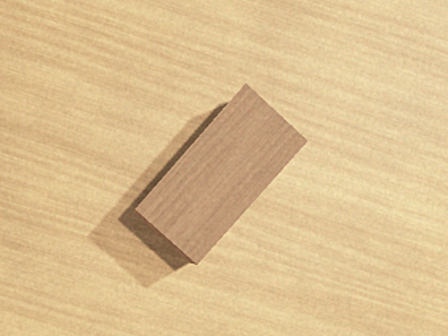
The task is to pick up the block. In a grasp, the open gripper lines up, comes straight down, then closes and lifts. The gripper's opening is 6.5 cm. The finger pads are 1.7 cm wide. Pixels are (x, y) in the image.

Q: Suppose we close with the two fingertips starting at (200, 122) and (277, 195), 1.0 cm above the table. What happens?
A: It's held firmly, and lifts cleanly.
